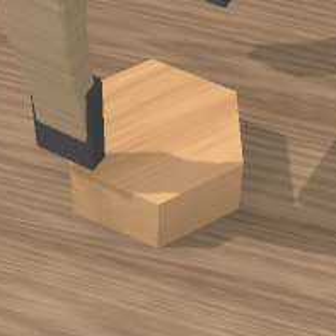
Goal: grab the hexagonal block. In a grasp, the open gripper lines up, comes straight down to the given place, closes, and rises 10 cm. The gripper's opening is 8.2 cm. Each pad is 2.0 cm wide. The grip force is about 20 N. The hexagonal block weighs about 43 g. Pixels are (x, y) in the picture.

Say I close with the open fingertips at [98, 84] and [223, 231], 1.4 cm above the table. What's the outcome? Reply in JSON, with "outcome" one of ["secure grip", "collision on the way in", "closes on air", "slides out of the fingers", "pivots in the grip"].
{"outcome": "secure grip"}
